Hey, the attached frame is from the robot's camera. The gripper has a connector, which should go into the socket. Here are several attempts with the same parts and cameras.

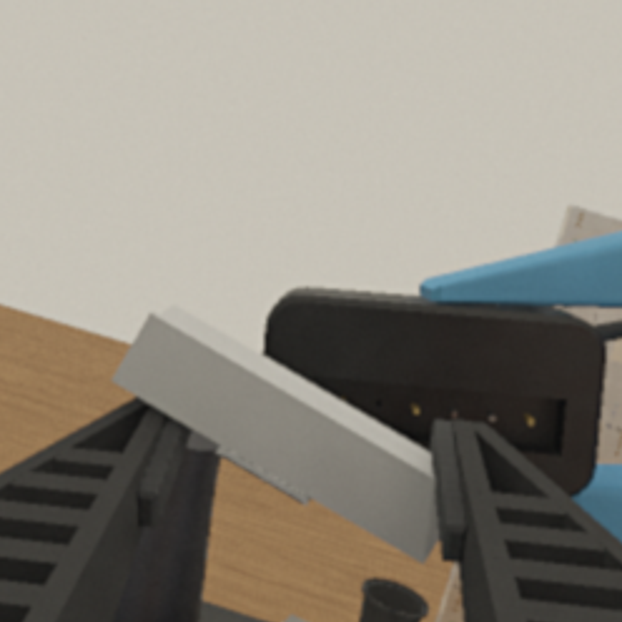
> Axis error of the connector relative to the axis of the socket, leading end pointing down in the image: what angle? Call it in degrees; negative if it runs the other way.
0
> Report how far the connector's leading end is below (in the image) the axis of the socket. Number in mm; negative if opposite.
-7.4
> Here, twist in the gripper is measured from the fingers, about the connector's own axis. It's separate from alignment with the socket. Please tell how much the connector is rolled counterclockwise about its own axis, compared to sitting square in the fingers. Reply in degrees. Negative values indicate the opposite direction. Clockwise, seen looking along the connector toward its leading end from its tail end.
-26

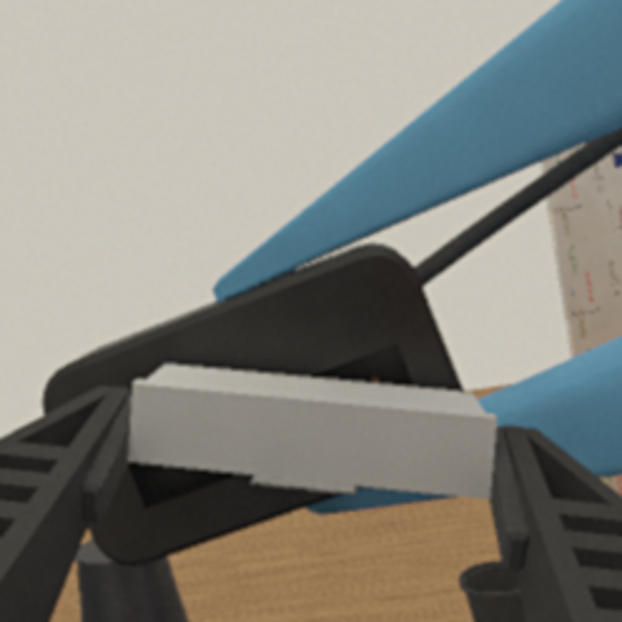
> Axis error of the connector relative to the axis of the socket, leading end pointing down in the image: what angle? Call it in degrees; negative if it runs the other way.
0
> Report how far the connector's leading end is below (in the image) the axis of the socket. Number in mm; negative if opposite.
-3.0
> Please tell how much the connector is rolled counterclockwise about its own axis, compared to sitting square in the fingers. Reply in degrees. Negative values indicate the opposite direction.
0

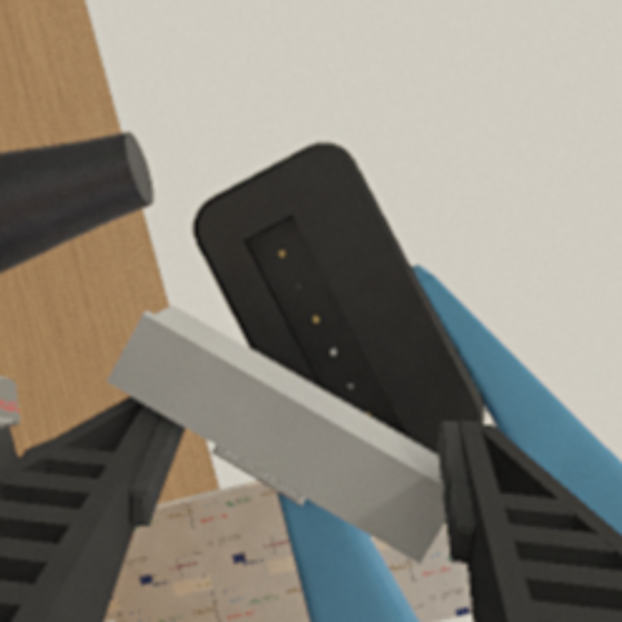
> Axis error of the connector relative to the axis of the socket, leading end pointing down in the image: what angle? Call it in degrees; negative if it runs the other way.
-3
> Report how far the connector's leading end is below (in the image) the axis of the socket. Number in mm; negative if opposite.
6.7
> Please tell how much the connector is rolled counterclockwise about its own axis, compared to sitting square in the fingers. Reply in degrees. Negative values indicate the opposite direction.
-25

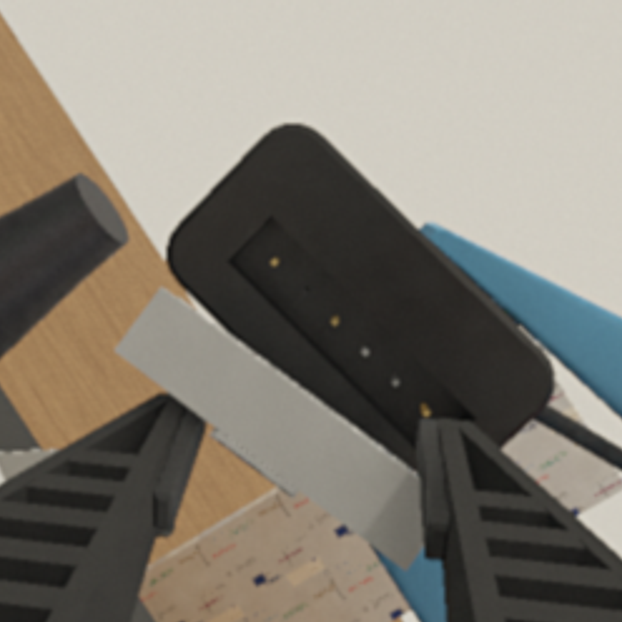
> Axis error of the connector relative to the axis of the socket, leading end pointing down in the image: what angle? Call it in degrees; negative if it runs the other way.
8
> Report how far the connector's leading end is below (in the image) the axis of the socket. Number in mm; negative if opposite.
8.3
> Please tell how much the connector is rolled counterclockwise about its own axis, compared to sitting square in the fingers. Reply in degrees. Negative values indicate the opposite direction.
-31

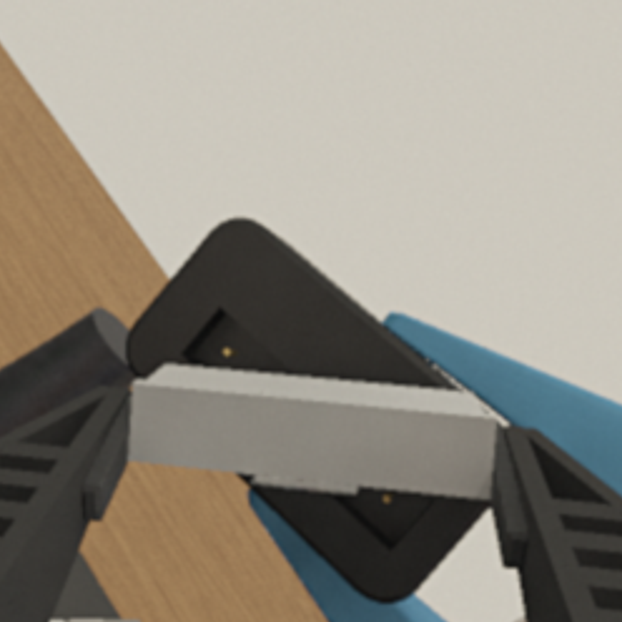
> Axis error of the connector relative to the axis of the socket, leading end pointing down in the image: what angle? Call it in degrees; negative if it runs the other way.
-11
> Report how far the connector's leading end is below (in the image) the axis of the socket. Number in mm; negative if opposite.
-2.0
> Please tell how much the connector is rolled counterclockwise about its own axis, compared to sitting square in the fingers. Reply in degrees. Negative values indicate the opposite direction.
0

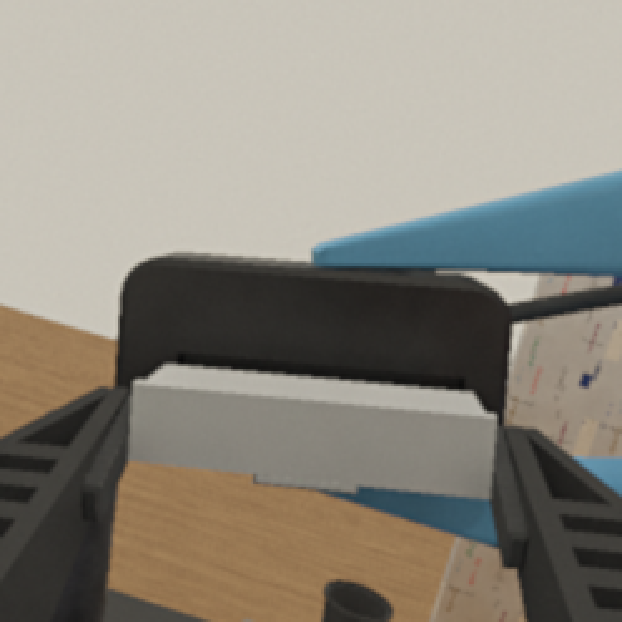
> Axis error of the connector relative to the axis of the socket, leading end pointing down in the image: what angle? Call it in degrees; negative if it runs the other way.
0
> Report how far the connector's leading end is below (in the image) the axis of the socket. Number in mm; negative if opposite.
0.0
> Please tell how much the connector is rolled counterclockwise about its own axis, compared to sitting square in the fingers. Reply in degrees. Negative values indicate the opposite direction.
0

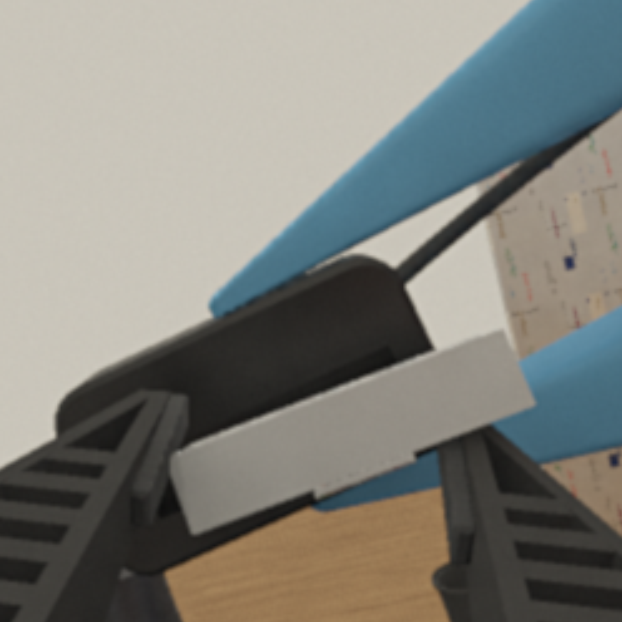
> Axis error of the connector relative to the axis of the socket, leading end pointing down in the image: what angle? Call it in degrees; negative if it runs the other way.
8
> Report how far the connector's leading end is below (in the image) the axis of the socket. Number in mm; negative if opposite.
-4.1
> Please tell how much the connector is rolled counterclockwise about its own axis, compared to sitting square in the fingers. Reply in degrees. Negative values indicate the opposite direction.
26

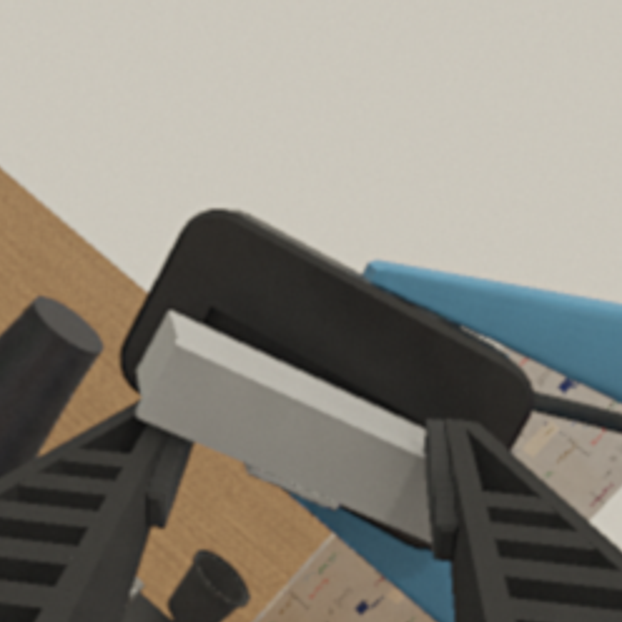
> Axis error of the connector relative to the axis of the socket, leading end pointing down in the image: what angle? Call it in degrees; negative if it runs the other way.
-11
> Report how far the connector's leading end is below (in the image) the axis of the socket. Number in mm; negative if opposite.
-2.1
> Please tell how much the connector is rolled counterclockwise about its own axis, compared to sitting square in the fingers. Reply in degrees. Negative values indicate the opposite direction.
-26
